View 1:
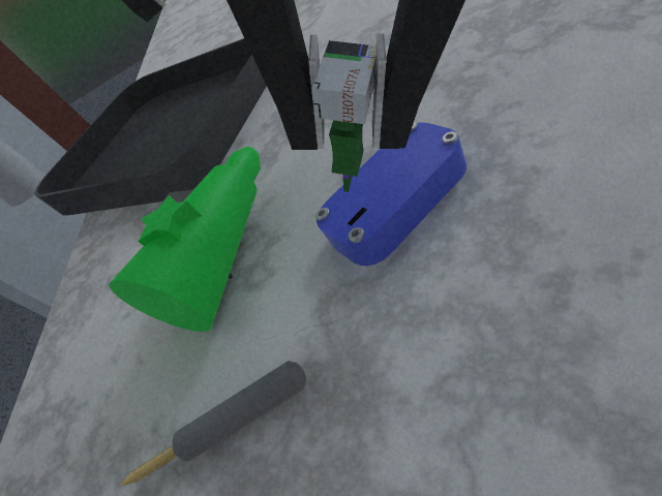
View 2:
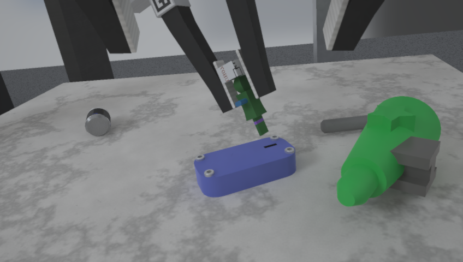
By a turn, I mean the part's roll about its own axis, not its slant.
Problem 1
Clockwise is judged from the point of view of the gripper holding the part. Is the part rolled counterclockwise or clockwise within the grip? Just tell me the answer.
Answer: Clockwise
